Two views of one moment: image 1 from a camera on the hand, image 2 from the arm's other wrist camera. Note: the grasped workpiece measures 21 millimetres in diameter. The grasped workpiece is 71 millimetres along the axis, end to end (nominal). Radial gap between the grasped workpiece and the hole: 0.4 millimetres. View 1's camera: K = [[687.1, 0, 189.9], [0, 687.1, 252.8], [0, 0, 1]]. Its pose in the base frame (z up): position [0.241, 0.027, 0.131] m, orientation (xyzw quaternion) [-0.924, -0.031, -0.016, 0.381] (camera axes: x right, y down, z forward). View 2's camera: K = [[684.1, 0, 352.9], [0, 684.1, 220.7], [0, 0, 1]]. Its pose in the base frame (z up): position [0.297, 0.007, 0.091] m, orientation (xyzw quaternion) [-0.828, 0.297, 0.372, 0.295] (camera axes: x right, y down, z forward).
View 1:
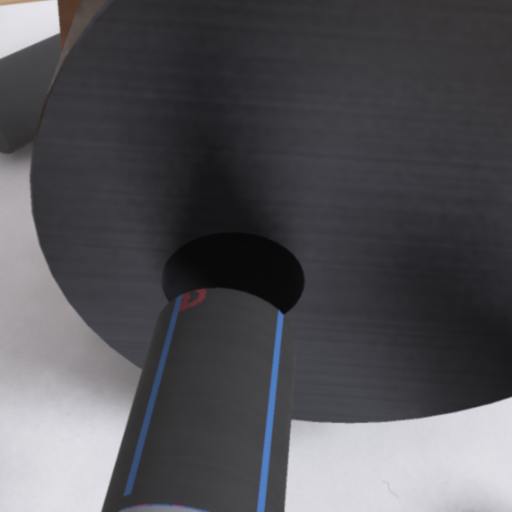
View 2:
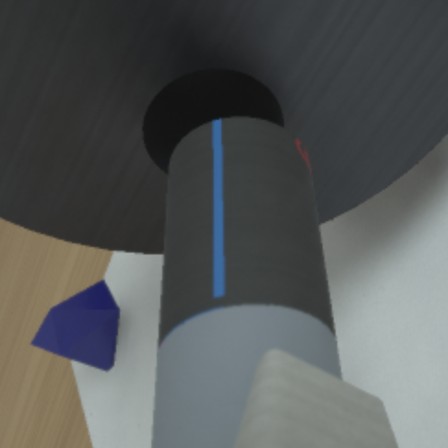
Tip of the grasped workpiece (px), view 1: (225, 338)
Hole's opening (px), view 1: (232, 284)
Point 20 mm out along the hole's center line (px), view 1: (232, 396)
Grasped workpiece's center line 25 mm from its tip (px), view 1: (197, 490)
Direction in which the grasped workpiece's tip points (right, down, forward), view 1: [0.17, -0.64, 0.75]
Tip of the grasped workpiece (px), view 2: (240, 171)
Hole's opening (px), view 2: (215, 131)
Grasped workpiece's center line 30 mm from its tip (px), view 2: (248, 336)
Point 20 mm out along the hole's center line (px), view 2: (234, 213)
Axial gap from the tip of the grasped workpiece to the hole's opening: 7.7 mm
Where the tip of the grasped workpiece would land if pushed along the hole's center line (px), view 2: (233, 142)
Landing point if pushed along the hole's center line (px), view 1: (225, 299)

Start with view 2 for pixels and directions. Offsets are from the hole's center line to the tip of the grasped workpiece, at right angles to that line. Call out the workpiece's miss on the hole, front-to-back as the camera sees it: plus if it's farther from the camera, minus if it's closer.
+2.8 mm

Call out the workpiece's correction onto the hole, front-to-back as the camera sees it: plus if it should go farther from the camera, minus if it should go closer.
-2.8 mm

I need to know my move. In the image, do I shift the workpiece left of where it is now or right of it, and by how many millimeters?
Left of it, 2.3 mm

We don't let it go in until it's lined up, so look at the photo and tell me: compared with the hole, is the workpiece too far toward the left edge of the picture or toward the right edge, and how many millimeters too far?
Toward the right edge, 2.3 mm

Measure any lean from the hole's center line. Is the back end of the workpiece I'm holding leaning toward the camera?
No.

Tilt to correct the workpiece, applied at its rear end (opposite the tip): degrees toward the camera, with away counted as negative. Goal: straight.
3°

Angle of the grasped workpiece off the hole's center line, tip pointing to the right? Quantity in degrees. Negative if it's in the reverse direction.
8

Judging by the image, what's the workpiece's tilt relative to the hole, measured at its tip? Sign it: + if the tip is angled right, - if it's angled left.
8°

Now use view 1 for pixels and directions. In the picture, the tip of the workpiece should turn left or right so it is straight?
left

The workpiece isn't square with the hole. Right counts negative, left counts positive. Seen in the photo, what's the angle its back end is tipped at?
7°
